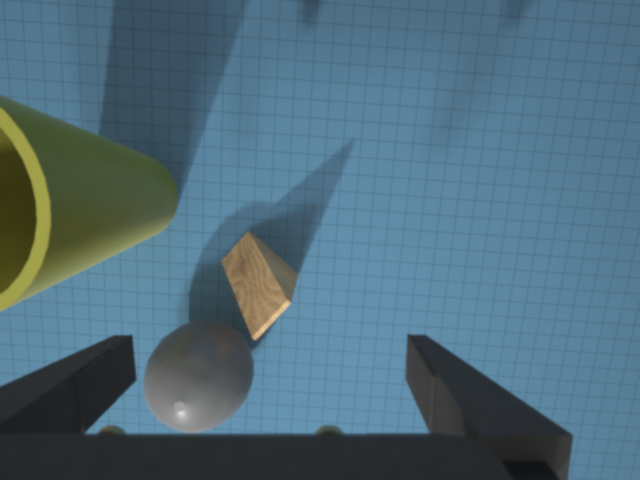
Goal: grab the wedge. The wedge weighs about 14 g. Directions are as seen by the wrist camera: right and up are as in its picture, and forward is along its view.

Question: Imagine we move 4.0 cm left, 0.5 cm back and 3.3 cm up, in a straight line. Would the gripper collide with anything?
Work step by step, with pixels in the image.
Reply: Path of the gripper's tip: (270, 357) to (131, 250)
Height above the table: 8.6 cm to 8.6 cm
After 2.2 cm, a finger hits the cup at (8, 302).
Answer: Yes
